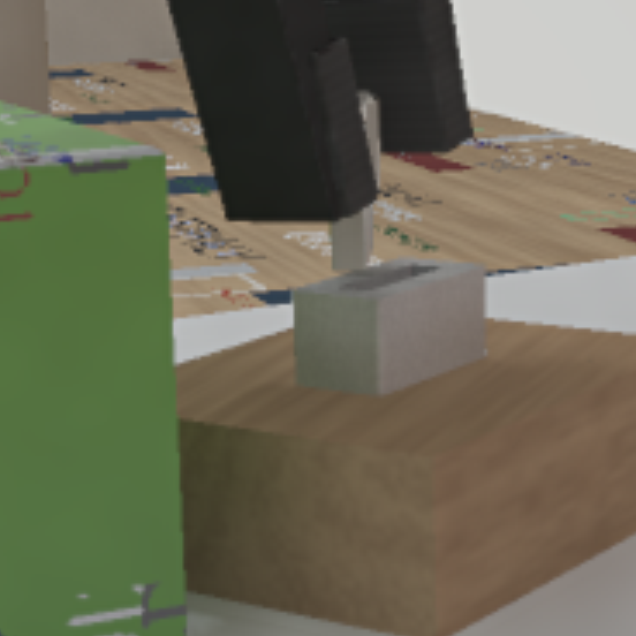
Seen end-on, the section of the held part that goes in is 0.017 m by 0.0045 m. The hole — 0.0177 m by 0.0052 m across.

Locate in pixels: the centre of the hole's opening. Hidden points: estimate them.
(390, 277)
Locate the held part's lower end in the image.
(353, 259)
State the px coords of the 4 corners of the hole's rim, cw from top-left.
(335, 287), (411, 264), (443, 267), (369, 290)
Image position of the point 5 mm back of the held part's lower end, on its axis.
(352, 222)
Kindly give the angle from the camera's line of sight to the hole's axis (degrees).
79 deg
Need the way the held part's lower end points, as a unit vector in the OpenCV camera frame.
[0.04, 0.98, 0.18]
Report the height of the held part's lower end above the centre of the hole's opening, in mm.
2.0 mm
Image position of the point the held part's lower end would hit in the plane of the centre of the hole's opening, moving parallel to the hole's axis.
(353, 274)
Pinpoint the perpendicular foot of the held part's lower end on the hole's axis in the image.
(390, 262)
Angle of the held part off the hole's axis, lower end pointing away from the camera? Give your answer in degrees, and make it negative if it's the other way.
0
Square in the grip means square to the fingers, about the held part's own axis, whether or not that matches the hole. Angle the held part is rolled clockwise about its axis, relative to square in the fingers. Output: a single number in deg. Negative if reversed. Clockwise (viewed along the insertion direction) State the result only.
-31
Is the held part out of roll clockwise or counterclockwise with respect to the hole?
counterclockwise
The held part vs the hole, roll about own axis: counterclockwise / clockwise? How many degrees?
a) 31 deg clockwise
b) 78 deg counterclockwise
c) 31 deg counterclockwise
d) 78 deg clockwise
c
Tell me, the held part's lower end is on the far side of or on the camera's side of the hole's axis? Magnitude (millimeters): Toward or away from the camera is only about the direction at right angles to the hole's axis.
Hard to tell from this view: somewhere between 1.0 mm to the camera's side and 10.0 mm to the far side. A closer look or another angle would help.
